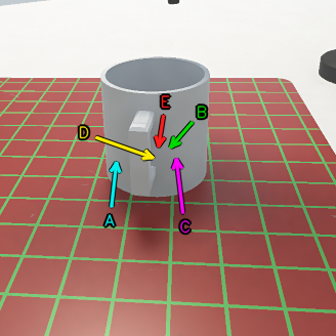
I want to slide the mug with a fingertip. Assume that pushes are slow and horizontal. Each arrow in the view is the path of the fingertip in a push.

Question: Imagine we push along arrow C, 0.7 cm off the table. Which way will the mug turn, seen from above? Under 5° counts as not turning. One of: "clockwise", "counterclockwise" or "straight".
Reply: counterclockwise
